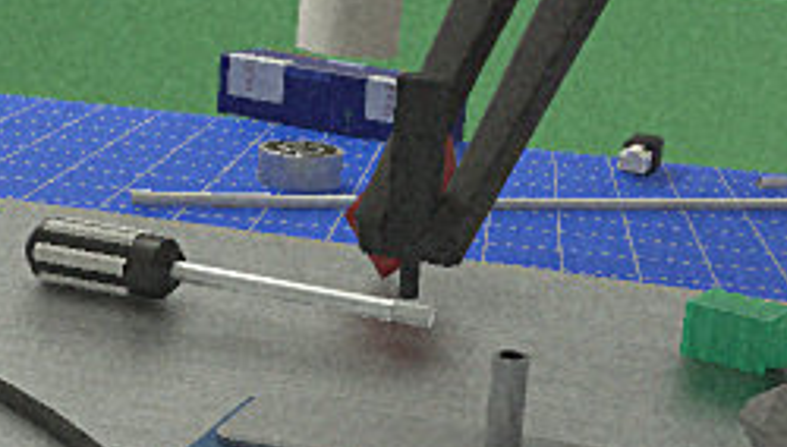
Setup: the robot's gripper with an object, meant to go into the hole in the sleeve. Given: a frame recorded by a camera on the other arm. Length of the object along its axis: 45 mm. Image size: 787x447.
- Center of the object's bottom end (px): [408, 296]
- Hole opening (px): [511, 355]
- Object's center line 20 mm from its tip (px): [415, 200]
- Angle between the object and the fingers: 62°
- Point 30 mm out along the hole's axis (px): [527, 206]
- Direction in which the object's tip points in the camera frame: [-0.10, 0.97, 0.21]
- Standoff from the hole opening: 6.0 mm
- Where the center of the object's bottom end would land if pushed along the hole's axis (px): [405, 325]
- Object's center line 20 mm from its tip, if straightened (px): [416, 200]
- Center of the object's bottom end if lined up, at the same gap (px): [514, 326]
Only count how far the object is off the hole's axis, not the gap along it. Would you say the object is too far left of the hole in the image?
Yes
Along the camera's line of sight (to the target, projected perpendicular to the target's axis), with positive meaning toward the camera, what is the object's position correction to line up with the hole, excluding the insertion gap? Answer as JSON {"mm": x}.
{"mm": 13.6}
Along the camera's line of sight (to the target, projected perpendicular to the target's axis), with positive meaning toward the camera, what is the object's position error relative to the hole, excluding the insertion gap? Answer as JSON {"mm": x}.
{"mm": -13.6}
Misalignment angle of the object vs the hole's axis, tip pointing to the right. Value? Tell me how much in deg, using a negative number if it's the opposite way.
1
